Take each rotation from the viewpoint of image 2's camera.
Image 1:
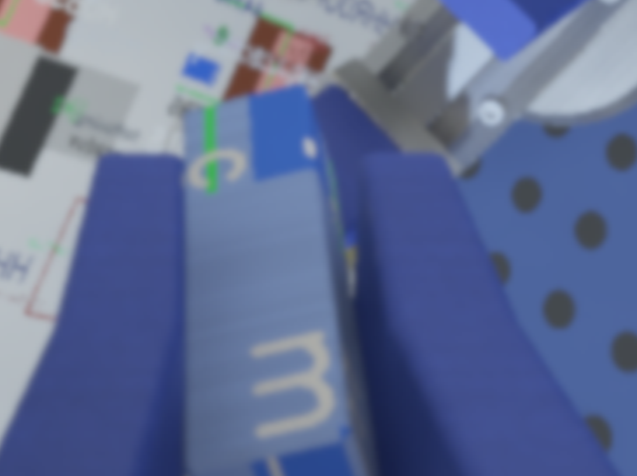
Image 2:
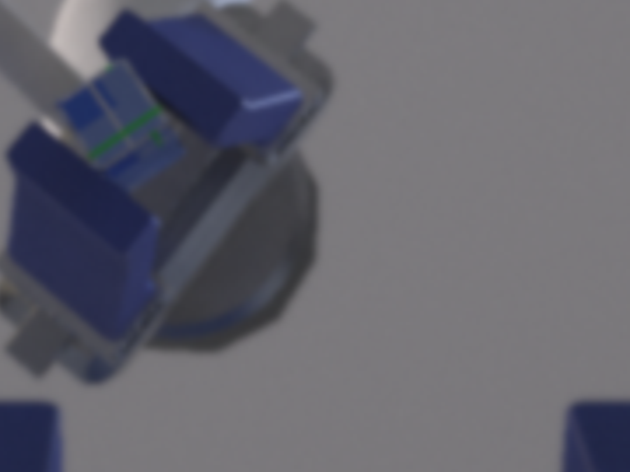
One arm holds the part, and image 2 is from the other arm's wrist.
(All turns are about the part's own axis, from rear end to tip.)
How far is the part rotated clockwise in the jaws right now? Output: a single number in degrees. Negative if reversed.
17
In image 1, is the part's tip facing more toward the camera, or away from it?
away
